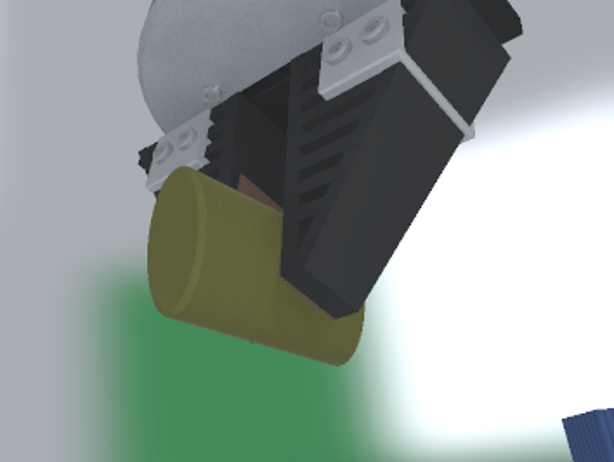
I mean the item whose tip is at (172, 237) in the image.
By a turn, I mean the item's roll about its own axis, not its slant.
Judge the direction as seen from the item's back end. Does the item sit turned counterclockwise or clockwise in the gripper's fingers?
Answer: Counterclockwise
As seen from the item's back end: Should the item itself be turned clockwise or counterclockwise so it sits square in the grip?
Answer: Clockwise
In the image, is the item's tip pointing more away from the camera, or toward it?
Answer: Toward
